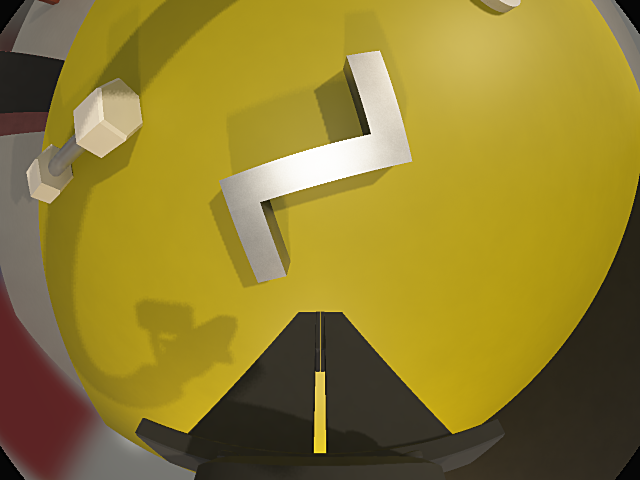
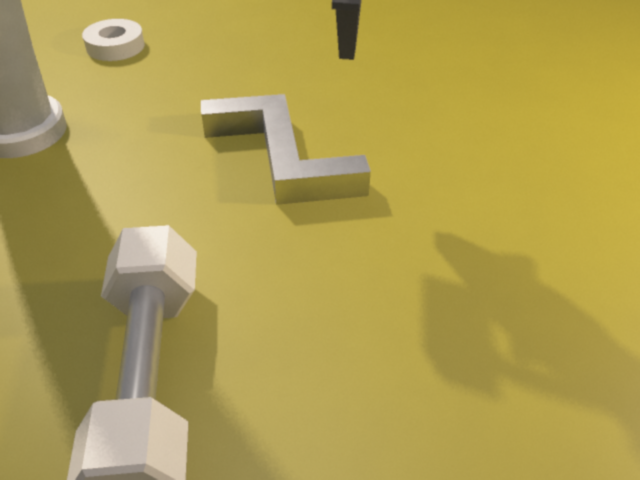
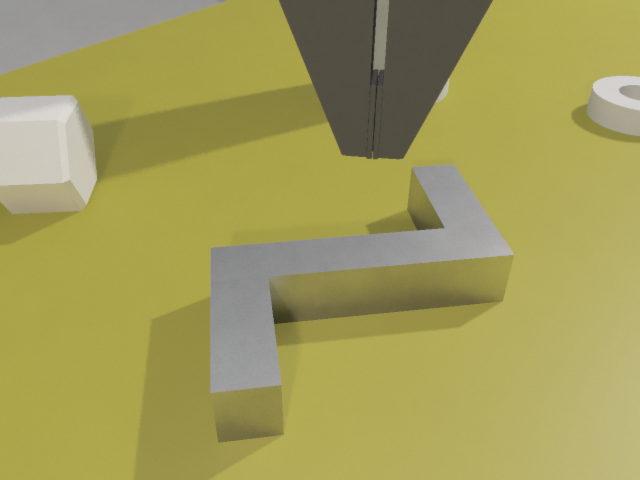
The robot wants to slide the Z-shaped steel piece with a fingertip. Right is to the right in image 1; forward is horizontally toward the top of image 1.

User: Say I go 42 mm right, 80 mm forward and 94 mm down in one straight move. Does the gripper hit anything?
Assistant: Yes
